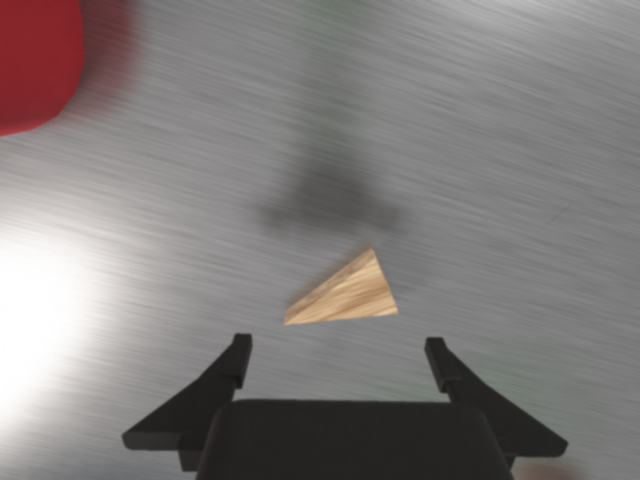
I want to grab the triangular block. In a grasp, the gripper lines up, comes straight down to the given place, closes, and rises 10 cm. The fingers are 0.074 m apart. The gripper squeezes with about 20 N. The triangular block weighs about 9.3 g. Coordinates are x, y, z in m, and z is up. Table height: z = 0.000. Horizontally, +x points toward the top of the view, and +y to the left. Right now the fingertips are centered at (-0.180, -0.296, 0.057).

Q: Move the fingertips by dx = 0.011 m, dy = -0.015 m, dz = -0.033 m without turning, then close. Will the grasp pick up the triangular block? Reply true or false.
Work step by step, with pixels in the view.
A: Open fingertips: (293, 277) and (440, 280)
Their height above the table: 0.023 m
Way in: clear.
Between the pads: nothing. They close 0.010 m short of it.
Answer: false

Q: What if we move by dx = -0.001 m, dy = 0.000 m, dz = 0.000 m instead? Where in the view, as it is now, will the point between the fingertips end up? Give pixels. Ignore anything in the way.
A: (338, 344)
